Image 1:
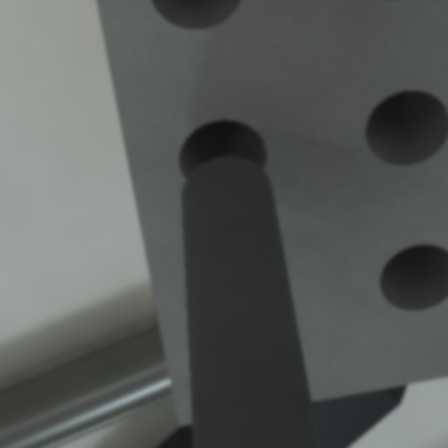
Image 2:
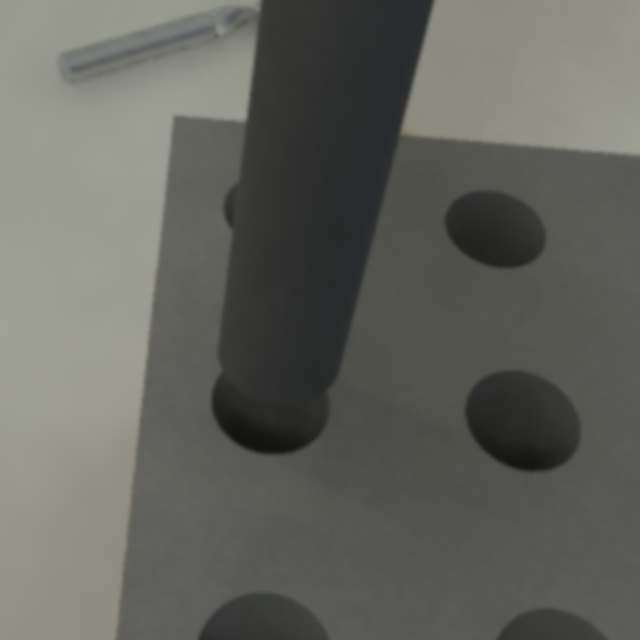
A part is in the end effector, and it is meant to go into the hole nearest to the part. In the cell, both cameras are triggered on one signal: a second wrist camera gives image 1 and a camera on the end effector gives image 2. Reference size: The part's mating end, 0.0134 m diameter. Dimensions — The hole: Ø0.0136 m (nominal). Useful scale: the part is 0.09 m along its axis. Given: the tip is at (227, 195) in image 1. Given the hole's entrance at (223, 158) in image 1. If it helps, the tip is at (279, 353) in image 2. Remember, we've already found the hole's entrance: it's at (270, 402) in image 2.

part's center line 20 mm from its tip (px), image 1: (237, 285)
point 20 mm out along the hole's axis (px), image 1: (231, 237)
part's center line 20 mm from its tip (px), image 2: (302, 233)
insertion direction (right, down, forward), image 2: [-0.11, 0.69, 0.72]
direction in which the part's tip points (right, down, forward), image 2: [-0.12, 0.68, 0.72]
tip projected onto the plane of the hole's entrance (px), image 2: (270, 402)
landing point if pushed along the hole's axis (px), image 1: (223, 158)

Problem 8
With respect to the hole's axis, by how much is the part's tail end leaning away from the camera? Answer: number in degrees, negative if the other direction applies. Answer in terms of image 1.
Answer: 0.0

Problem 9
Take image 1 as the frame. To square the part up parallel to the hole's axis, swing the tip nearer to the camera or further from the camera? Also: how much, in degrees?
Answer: 0.0°

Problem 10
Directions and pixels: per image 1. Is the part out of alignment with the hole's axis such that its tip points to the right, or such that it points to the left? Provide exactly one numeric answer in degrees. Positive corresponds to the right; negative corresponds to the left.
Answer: -0.3

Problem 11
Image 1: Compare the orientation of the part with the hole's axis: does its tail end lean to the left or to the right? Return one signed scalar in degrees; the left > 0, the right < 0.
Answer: -0.3

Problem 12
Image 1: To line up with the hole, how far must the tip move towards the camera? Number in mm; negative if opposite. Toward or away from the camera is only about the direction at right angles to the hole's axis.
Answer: 0
